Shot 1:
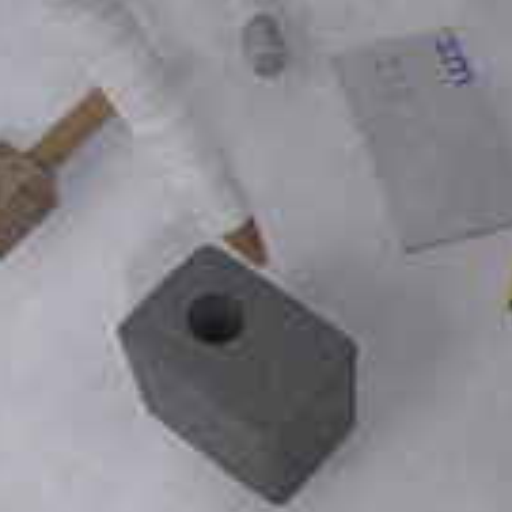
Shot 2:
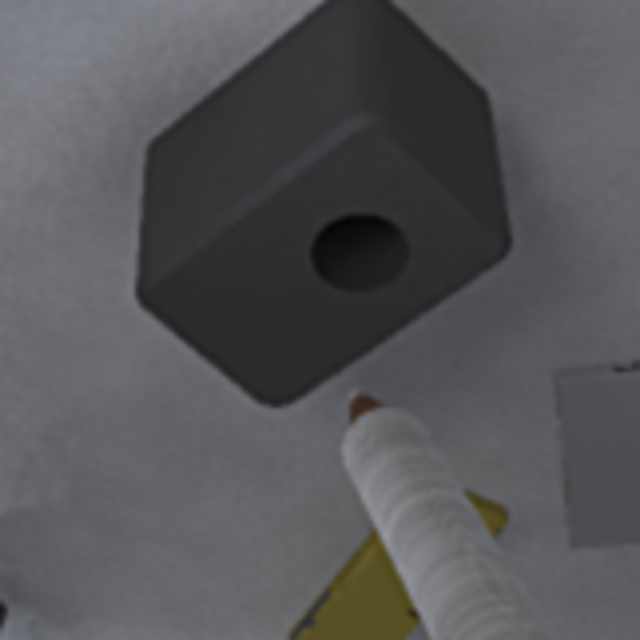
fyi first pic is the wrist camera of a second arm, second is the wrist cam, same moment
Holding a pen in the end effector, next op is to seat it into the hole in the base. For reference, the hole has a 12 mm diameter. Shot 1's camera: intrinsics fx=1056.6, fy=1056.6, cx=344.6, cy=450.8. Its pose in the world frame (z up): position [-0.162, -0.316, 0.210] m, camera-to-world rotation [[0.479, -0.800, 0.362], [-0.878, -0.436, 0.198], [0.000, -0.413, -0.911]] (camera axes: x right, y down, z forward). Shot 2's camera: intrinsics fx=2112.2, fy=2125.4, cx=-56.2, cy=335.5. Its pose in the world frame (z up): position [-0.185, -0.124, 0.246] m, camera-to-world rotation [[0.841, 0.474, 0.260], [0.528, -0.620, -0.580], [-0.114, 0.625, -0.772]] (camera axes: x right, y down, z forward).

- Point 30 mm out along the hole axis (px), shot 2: [370, 412]
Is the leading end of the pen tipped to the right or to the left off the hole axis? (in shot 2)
Left
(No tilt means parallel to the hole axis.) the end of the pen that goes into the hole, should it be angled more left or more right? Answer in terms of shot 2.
right
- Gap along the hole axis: 13 mm
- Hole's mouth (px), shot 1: [216, 318]
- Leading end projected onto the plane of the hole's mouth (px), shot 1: [275, 313]
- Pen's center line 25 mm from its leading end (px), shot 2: [397, 470]
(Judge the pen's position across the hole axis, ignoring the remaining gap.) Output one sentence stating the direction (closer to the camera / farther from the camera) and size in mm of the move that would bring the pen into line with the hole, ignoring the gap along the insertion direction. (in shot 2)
Move it 11 mm closer to the camera.
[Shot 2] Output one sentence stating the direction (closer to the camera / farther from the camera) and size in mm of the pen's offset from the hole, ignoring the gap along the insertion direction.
The pen is 11 mm farther from the camera.
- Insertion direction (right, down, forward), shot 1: [0.00, 0.41, 0.91]
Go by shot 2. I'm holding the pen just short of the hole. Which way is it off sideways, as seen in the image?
Left.
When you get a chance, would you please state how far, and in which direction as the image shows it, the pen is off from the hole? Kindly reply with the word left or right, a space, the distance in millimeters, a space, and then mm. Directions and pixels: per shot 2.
left 2 mm
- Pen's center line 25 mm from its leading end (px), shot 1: [209, 185]
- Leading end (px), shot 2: [354, 392]
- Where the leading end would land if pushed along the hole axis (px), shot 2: [350, 326]
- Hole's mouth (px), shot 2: [359, 253]
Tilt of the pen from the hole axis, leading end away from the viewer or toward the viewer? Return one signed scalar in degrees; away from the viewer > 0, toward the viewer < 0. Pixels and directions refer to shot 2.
+19
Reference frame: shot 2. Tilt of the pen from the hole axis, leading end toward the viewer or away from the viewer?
Away
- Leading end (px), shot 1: [271, 276]
